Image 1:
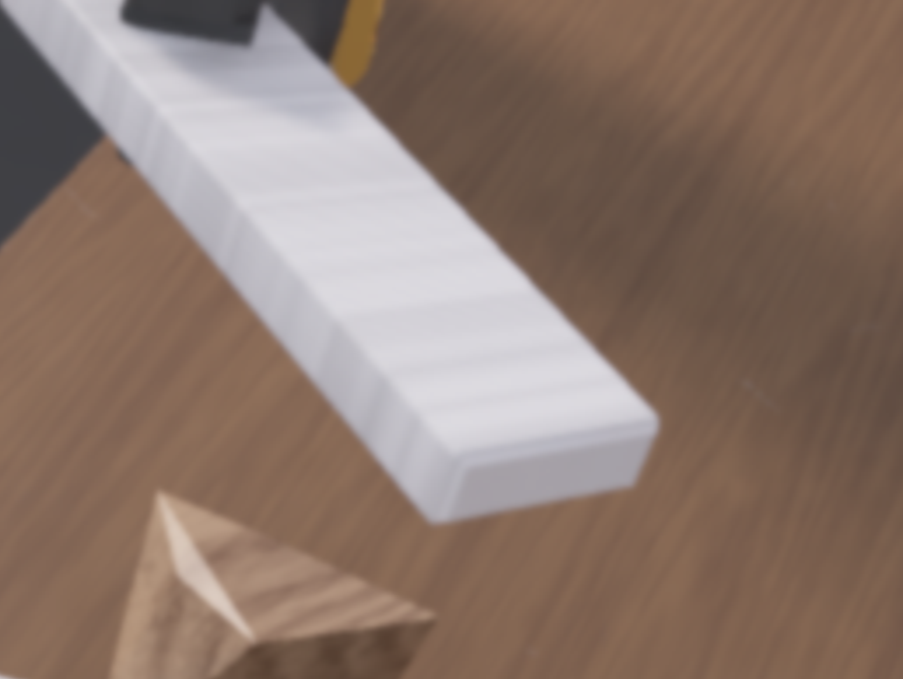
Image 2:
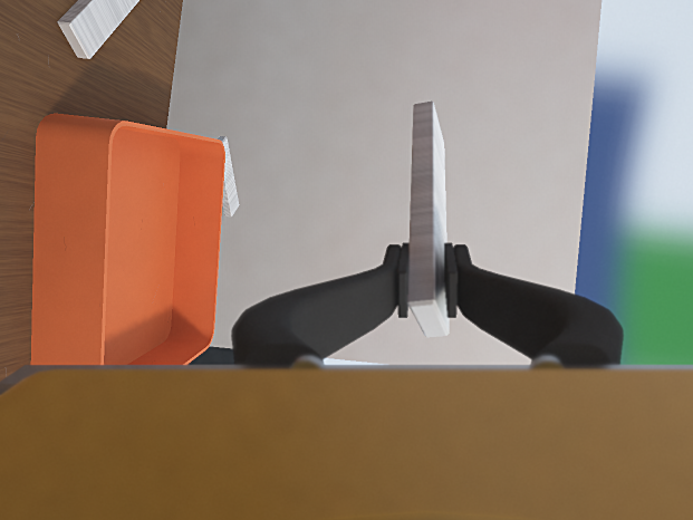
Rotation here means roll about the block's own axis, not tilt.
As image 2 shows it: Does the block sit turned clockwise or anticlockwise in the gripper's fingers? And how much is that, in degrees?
12° anticlockwise
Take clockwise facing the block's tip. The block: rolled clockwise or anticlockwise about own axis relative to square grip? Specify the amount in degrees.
12° clockwise
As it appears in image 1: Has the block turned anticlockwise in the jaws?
no
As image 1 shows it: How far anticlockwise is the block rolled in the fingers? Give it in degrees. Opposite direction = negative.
-12
